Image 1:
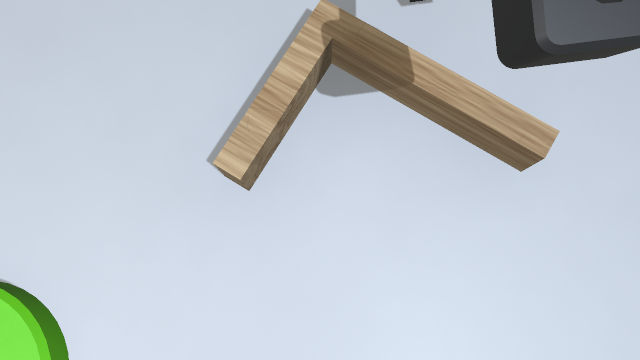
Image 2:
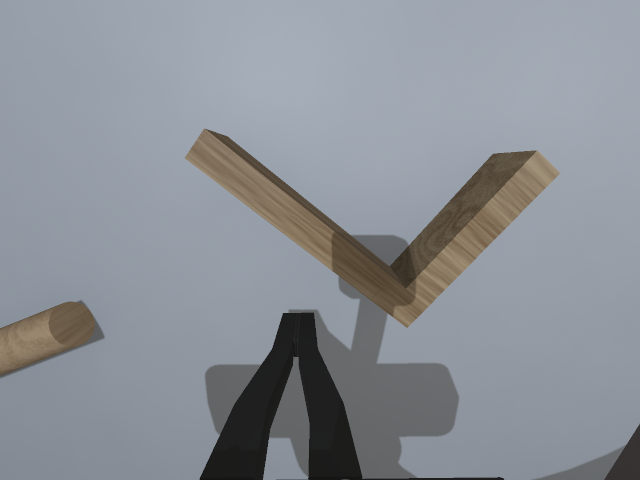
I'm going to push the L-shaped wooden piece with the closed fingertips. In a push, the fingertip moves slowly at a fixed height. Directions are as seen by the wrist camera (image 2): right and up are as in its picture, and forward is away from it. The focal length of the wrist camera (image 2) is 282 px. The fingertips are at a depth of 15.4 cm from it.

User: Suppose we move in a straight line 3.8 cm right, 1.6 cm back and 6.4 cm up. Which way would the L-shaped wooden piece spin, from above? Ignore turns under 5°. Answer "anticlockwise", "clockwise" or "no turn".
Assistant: clockwise
